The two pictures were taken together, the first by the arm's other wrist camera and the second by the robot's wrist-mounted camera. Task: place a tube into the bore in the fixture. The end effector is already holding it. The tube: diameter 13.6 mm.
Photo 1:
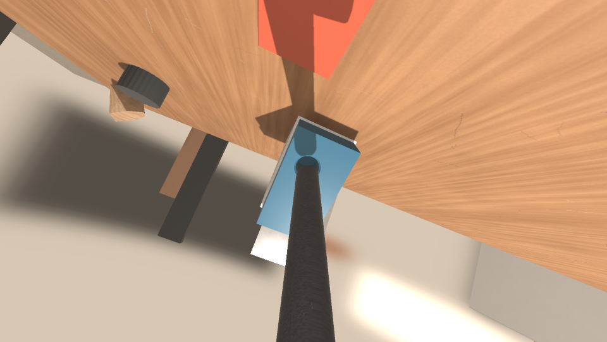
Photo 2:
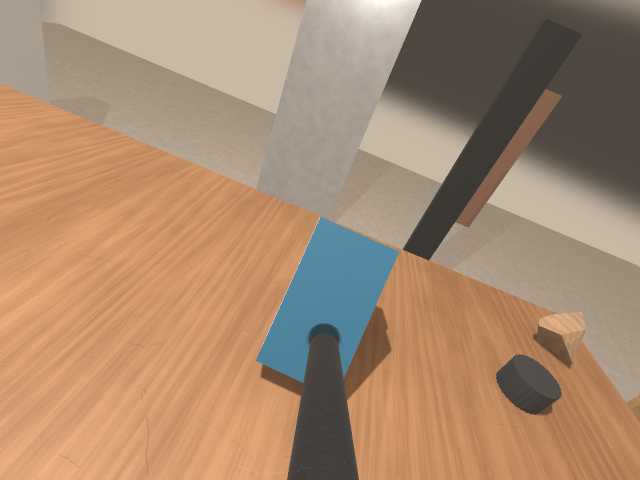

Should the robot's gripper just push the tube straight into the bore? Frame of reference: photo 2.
Yes. It's lined up and straight, so guide it straight in.

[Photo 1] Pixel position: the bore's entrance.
(307, 167)

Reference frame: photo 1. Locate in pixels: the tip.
(307, 175)

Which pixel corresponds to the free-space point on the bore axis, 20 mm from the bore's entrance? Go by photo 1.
(307, 180)

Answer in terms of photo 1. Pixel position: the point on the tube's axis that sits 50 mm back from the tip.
(306, 227)

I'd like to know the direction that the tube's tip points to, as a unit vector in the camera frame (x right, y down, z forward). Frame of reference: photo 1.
[0.02, -0.40, 0.92]

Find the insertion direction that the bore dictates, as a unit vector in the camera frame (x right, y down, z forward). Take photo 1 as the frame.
[0.02, -0.39, 0.92]

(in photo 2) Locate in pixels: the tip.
(324, 348)

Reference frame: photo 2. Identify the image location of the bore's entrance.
(324, 341)

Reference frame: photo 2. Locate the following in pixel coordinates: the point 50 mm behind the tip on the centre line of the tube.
(323, 397)

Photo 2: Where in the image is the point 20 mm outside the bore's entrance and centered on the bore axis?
(324, 353)

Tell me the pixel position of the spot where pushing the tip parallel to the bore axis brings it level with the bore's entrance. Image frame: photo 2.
(324, 340)

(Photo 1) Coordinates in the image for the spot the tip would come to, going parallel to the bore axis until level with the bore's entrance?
(307, 167)
